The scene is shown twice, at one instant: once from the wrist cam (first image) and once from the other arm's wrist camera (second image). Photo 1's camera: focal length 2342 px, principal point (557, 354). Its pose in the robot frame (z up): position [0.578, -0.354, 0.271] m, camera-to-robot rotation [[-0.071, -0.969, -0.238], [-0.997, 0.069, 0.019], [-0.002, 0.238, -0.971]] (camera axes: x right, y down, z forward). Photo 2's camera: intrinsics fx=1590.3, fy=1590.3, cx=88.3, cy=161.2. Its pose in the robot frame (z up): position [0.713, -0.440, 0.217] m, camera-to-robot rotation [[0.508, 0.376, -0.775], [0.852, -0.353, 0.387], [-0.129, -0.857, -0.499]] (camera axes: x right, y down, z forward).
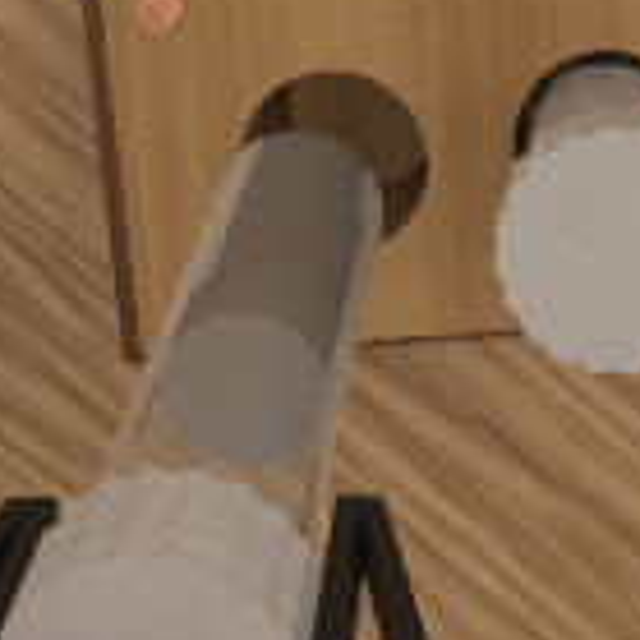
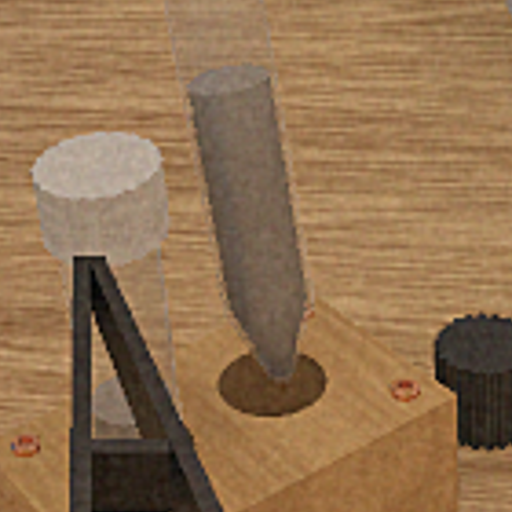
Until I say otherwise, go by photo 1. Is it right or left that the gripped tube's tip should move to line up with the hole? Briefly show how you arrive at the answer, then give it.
Tip at (315, 161), hole at (334, 163)
Gap along the axis ≈ 0.5 mm
Pushed straight in, it lands at (316, 160)
Its miss has a component of 17.8 px left
Scale that way ≈ 10.84 px/mm
Offset = 17.8 / 10.84 = 1.6 mm
So: right
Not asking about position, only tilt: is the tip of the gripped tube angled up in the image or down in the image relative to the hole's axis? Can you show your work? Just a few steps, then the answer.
Tip at (315, 161)
50 mm back along its center line: (244, 389)
If it were straight, that would be at (244, 271)
The difference has a component of 119.7 px down in the image
At about 13.55 px/mm, that's 119.7 / 13.55 = 8.8 mm
Its rear end leans asin(8.8 / 50) = 10° that way, so its tip points up in the image
So: up
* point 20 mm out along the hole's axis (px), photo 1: (311, 201)
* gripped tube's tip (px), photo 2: (281, 376)
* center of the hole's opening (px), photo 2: (271, 381)
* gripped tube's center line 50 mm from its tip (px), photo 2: (228, 82)
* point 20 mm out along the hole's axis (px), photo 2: (262, 278)
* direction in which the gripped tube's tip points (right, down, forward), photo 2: [0.20, 0.92, 0.35]
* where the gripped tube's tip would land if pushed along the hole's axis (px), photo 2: (281, 379)
